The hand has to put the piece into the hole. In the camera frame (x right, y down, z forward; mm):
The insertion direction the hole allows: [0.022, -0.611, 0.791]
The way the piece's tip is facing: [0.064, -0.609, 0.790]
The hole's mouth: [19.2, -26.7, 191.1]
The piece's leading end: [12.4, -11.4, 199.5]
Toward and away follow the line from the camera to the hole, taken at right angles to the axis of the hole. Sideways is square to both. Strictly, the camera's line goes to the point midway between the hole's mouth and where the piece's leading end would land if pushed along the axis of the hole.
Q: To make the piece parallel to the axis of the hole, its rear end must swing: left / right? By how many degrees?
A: right, 2.4°
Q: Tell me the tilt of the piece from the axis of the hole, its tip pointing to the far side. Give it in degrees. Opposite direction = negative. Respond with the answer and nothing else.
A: 0.3
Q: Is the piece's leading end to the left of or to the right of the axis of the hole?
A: left
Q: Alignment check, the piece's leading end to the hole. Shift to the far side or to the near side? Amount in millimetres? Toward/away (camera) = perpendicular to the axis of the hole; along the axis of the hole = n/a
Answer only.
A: near side, 16 mm
